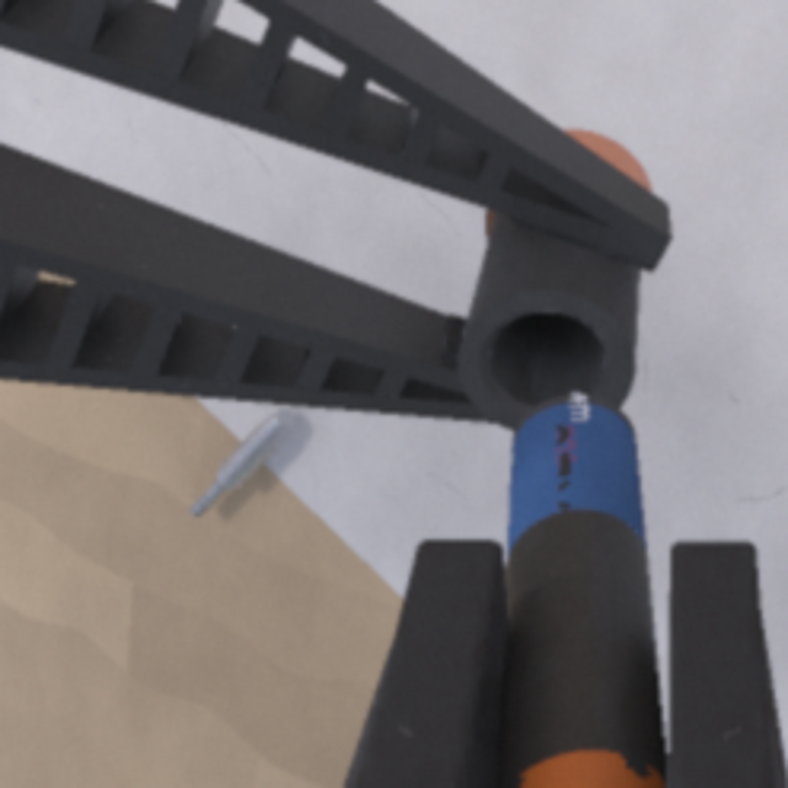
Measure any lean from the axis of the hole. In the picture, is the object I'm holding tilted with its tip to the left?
Yes

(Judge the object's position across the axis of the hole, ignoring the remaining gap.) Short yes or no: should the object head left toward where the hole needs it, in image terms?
Yes

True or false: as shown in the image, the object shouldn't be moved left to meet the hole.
False

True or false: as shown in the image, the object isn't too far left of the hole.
True

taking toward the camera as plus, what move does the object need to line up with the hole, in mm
-8 mm

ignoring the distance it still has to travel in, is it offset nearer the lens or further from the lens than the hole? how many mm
nearer the lens, 8 mm

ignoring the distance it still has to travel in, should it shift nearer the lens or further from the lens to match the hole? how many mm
further from the lens, 8 mm
